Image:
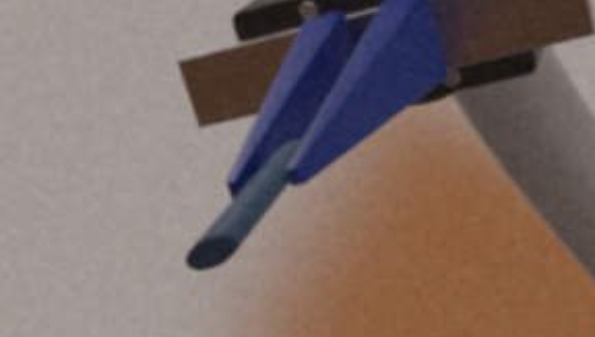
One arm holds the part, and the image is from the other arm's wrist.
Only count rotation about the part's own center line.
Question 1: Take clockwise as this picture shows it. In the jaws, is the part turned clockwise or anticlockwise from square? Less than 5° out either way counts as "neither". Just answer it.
anticlockwise
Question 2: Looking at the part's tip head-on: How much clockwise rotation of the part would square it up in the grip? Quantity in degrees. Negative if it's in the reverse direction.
15.5
